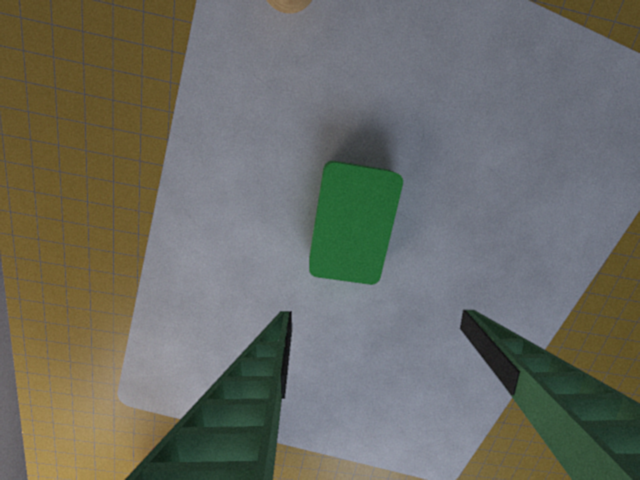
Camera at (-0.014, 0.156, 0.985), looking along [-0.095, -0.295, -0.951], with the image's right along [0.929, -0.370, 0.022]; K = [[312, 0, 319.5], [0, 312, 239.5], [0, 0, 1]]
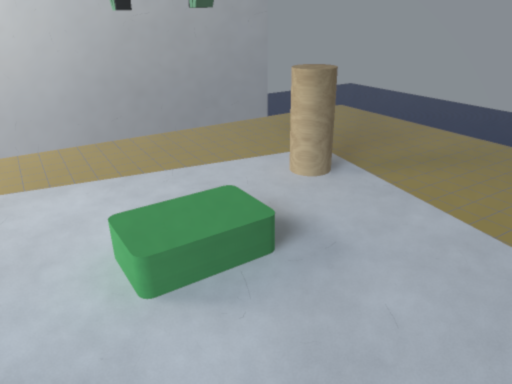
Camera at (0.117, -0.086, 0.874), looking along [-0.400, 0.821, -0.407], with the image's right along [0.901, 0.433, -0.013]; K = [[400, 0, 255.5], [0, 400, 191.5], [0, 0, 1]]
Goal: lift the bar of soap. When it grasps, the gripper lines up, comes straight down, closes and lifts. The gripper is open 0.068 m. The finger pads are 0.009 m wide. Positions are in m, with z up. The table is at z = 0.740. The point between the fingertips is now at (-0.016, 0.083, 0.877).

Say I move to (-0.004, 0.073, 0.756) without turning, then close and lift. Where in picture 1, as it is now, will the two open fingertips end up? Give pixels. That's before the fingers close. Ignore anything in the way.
(321, 238) and (408, 238)

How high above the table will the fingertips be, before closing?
0.016 m

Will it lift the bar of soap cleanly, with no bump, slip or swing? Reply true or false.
false

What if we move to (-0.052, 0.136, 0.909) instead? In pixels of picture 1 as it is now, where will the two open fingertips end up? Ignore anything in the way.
(73, 271) and (335, 269)

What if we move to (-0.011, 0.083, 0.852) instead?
(304, 288) and (447, 287)

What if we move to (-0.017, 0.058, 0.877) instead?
(312, 368) and (471, 366)

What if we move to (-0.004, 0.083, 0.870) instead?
(319, 301) and (481, 300)

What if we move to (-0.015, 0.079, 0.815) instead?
(303, 267) and (418, 267)

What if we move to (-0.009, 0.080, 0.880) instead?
(311, 324) and (483, 322)

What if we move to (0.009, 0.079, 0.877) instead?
(354, 306) and (524, 305)

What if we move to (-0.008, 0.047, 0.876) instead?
(341, 379) and (496, 377)
